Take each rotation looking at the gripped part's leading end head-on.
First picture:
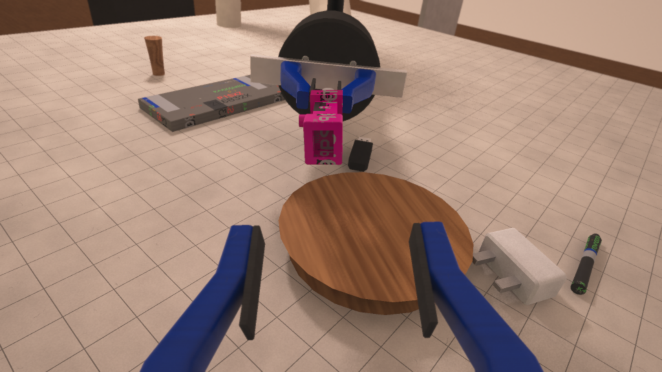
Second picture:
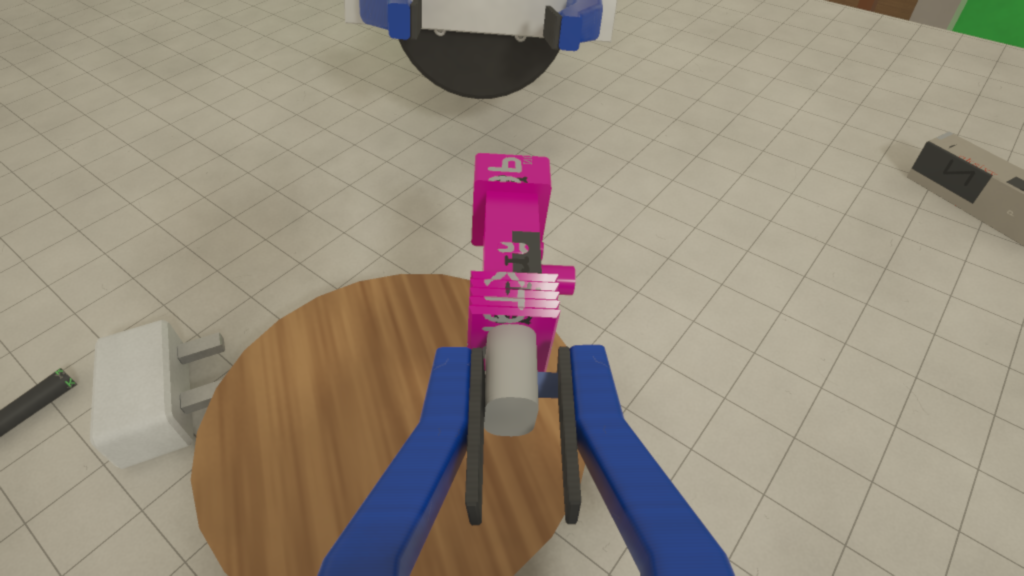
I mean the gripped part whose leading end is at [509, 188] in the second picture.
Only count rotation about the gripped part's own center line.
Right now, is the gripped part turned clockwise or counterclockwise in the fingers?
Counterclockwise
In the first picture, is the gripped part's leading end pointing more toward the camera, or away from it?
Toward
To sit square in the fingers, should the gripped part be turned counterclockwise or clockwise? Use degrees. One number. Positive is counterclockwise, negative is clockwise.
-5.9
